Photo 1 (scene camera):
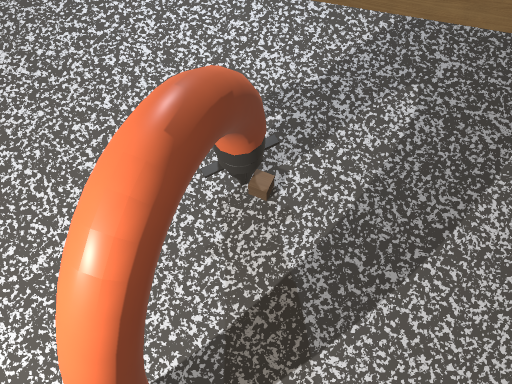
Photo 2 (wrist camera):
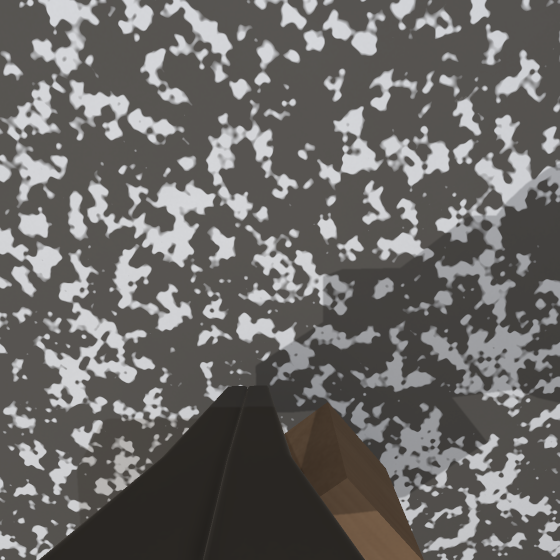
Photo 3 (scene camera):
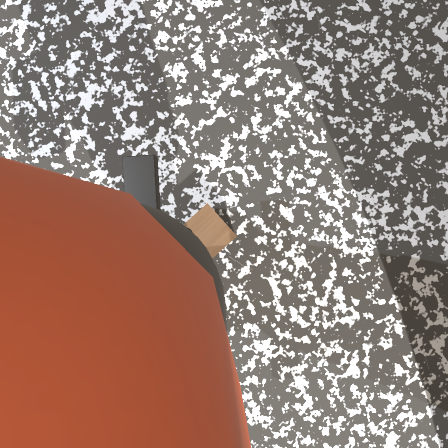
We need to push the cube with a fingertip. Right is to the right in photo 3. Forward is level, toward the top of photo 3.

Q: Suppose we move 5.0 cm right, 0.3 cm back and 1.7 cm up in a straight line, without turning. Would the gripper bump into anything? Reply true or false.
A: true
